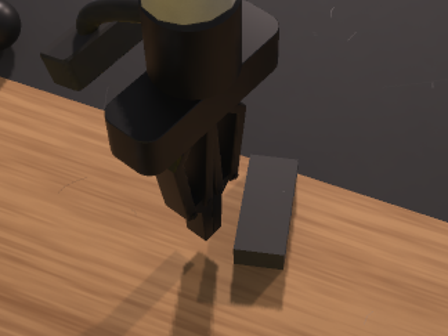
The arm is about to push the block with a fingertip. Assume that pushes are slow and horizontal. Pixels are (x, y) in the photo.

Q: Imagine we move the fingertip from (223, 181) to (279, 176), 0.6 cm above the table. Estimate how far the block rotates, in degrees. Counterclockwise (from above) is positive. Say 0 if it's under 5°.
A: -37
